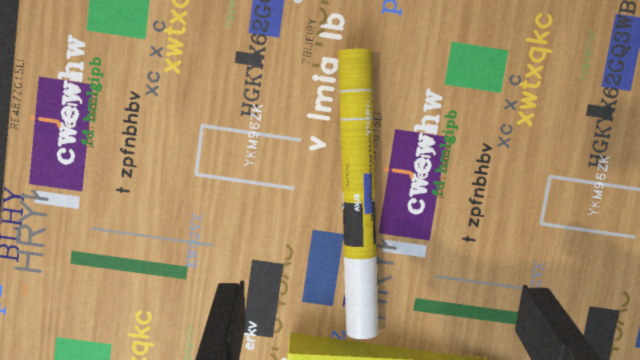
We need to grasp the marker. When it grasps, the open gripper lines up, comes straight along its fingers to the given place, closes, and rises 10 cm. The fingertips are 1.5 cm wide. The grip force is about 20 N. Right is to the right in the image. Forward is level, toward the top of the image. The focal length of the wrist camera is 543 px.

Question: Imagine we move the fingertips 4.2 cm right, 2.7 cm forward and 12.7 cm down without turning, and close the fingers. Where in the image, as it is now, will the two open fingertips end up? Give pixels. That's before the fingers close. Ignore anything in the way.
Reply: (359, 165) and (507, 168)

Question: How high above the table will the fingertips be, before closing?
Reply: 0.4 cm

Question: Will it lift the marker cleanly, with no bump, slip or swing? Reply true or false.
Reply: false
